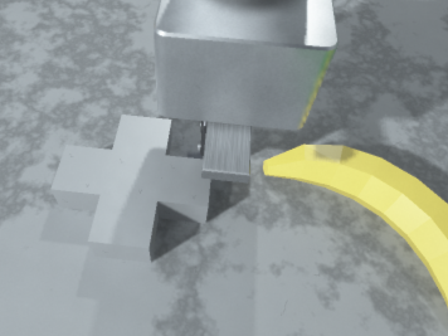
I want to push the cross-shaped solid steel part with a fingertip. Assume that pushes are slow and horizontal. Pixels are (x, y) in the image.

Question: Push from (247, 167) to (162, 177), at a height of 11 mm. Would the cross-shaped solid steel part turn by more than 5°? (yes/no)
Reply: no
